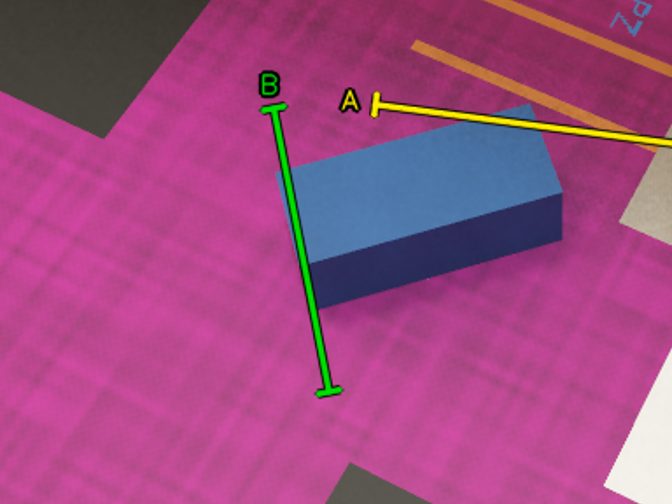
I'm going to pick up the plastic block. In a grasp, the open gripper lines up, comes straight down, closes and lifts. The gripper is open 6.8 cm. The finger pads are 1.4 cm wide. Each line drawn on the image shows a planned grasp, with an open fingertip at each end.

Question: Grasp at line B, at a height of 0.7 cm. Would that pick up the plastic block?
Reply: Yes.
